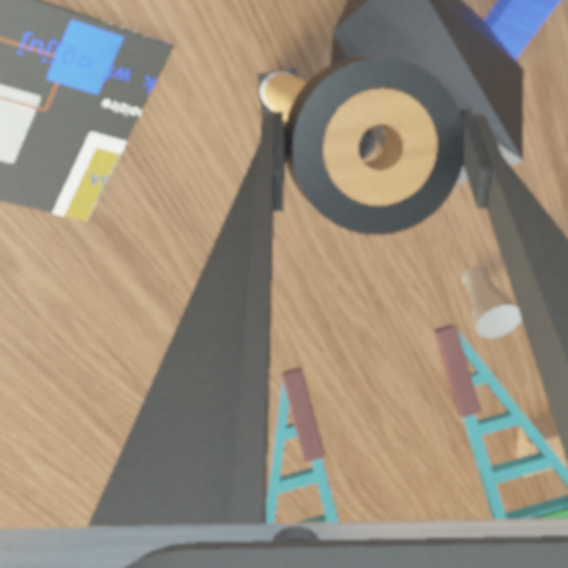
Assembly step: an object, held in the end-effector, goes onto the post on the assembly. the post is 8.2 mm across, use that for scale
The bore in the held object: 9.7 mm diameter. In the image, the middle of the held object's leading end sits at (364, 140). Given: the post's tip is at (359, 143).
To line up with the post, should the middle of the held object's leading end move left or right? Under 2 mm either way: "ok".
ok

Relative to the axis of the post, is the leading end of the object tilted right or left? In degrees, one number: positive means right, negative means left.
-1

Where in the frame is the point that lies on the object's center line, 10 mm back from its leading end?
(376, 145)

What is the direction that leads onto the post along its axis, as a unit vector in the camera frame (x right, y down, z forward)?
[-0.17, -0.15, 0.97]

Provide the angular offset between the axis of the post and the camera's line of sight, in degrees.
16 deg

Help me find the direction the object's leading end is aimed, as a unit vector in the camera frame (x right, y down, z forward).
[-0.18, -0.11, 0.98]

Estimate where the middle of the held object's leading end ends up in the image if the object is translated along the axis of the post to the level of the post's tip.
(362, 138)

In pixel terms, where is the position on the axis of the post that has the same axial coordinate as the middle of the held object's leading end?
(361, 145)

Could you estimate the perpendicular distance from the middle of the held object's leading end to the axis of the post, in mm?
1.3 mm

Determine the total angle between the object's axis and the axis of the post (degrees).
3 deg
